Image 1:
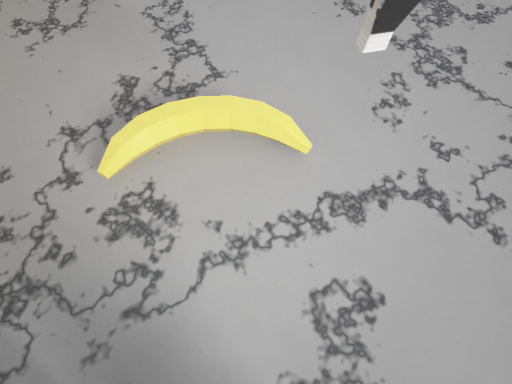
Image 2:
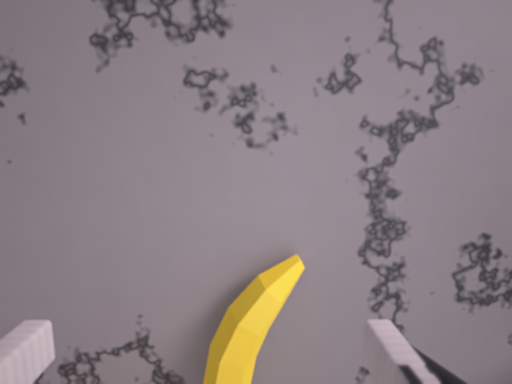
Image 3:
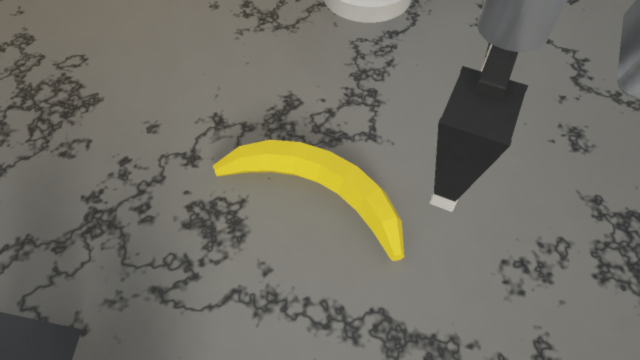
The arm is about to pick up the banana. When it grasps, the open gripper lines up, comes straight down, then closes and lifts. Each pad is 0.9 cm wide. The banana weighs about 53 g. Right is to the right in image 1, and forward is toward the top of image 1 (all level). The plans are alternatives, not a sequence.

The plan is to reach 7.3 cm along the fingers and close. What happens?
The fingers miss it, and close on air.

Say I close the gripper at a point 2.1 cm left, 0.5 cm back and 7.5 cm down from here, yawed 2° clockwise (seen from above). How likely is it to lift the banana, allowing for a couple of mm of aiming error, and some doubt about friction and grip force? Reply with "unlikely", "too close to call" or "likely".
unlikely
